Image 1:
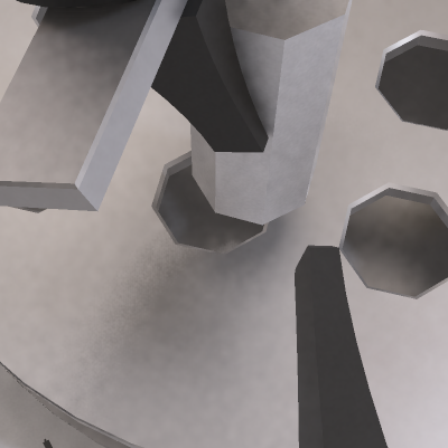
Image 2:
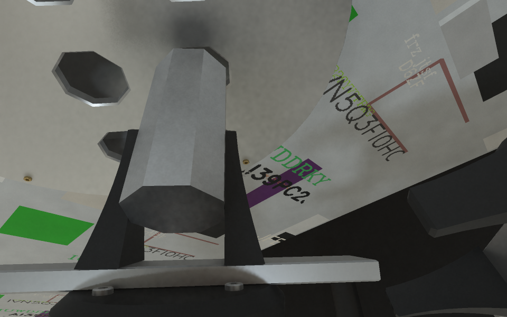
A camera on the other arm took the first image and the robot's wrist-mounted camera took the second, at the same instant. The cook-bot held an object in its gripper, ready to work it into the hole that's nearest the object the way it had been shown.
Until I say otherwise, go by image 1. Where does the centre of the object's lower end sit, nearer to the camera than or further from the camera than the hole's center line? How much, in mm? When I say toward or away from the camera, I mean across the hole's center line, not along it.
1.0 mm nearer
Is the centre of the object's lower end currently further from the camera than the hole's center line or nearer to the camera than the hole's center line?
Nearer
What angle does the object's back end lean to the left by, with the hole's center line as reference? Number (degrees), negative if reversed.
-1
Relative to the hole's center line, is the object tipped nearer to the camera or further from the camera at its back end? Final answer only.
Further
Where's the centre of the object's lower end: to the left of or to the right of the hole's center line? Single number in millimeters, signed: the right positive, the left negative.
10.3
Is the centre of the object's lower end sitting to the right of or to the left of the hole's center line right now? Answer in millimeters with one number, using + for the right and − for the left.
10.3
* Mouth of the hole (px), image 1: (214, 197)
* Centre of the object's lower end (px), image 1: (254, 170)
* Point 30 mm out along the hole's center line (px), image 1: (211, 137)
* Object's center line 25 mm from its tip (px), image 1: (260, 108)
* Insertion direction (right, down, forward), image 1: [0.01, 0.32, 0.95]
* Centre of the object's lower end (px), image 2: (192, 79)
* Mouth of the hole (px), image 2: (199, 75)
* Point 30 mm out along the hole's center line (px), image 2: (199, 118)
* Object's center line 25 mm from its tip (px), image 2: (187, 119)
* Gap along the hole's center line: 16.5 mm
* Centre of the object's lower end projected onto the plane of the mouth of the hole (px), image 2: (193, 57)
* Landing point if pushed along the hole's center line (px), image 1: (252, 200)
